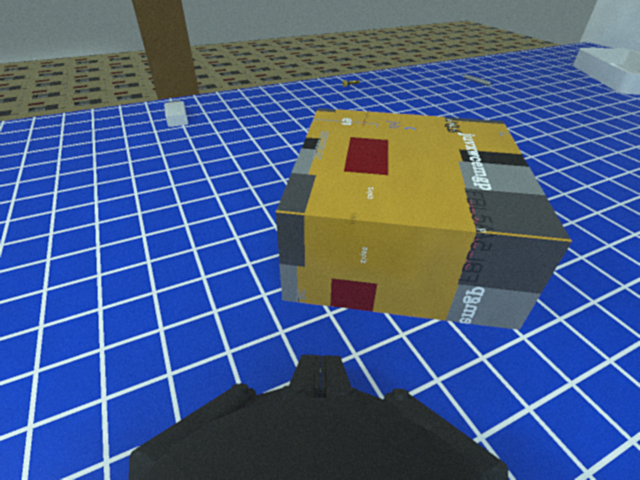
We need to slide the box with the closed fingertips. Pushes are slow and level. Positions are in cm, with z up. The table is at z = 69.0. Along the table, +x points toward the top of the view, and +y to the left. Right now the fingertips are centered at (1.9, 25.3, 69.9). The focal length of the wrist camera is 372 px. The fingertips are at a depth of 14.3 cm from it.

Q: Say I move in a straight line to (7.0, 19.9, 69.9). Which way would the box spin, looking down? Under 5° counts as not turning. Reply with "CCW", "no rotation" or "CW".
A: CCW
